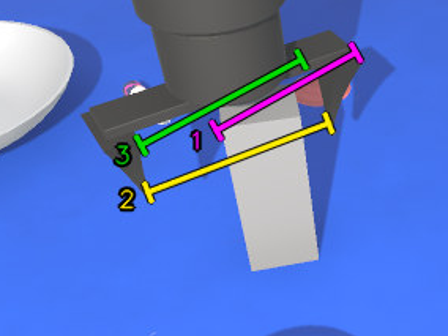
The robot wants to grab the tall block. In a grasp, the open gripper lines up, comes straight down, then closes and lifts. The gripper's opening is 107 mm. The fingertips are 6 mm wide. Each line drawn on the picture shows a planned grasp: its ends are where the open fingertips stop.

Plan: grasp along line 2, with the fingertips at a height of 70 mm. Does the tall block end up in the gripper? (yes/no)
yes
